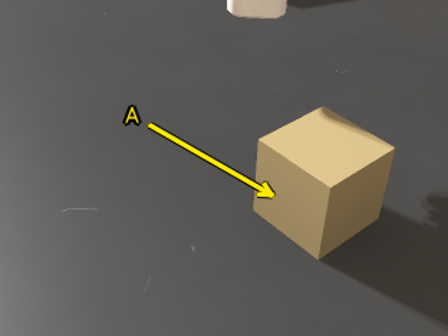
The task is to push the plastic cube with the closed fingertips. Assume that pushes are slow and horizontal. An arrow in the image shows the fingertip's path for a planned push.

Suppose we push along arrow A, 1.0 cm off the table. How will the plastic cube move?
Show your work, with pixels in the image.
The push goes from (150, 125) to (271, 194).
In the image, it goes mostly right.
The center of mass is at (320, 180). Projected to the push's height, it's at (319, 189).
The push's line passes below the center of mass.
Pushing right, below the center of mass, turns it counterclockwise.
Answer: It slides, and turns counterclockwise by about 35° (seen from above).
